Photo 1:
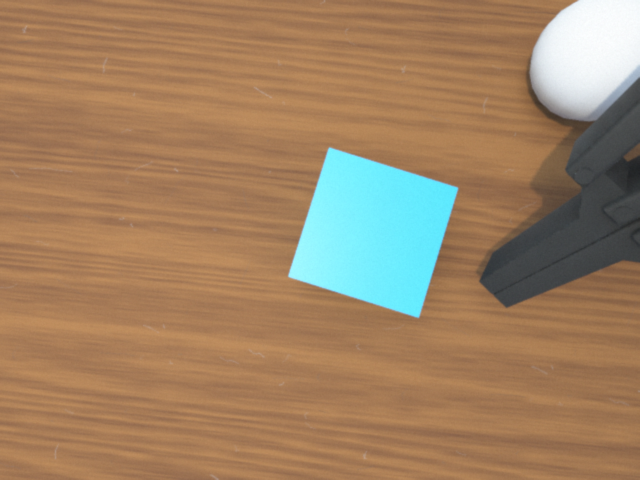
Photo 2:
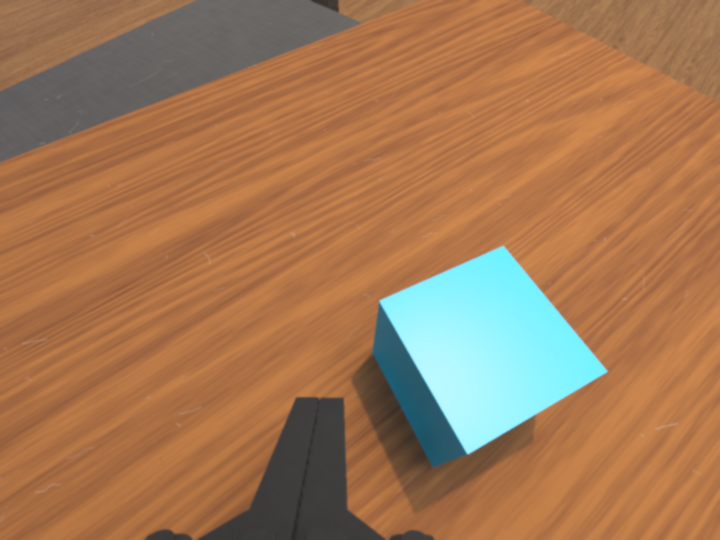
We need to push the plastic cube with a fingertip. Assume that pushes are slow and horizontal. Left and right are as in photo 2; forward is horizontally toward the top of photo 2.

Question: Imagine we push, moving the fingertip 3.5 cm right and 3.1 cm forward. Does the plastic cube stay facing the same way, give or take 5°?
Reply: No
